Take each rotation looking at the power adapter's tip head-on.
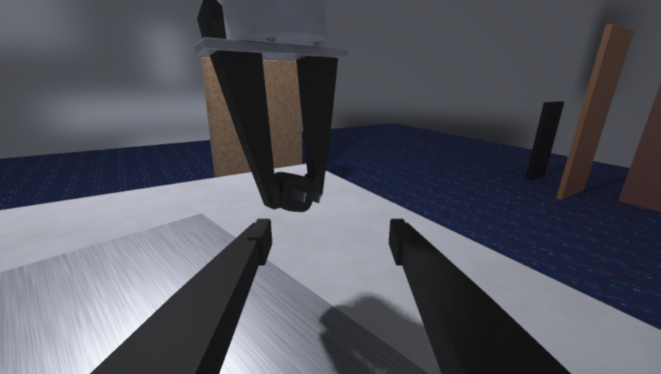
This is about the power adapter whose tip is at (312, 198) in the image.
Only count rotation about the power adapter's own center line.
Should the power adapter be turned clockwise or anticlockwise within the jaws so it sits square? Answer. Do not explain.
anticlockwise

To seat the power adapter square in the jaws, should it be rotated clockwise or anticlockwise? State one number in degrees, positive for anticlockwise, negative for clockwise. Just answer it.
18
